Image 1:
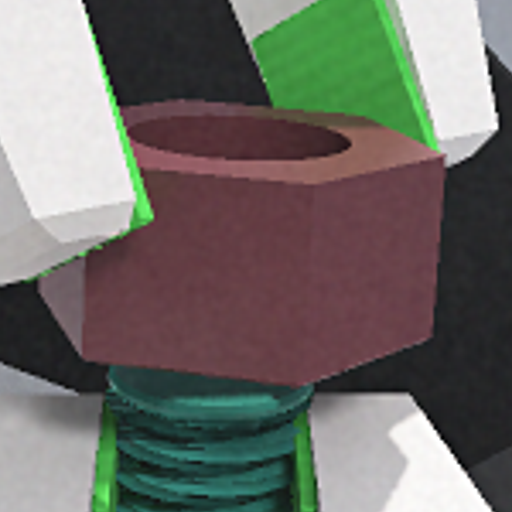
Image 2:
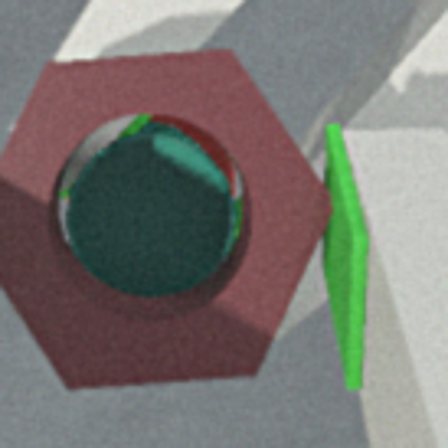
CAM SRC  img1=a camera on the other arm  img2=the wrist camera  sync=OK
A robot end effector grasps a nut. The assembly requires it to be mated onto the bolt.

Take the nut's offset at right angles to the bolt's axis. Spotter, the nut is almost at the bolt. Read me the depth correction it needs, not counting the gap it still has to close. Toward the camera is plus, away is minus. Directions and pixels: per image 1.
-1 mm
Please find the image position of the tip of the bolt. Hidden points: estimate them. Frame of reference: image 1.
(210,369)
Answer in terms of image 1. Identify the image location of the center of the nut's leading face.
(229,317)
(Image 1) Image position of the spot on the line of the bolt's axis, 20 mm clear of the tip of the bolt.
(223,107)
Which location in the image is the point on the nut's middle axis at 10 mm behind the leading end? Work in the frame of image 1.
(236,185)
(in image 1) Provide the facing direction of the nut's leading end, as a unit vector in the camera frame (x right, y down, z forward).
[-0.05, 0.98, 0.20]
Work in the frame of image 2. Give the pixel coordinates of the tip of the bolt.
(151,218)
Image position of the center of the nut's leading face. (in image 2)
(151,203)
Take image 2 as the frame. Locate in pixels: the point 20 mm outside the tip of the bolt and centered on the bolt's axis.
(152,240)
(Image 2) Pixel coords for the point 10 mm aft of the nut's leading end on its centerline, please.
(150,213)
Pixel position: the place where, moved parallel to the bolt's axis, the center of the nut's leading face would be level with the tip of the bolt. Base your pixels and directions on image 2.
(151,199)
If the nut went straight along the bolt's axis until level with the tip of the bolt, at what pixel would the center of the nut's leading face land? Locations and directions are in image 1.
(226,375)
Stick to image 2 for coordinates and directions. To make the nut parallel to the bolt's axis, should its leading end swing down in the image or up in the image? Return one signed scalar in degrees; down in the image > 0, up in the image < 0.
0
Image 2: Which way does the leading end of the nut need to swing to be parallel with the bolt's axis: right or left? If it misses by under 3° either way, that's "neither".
neither
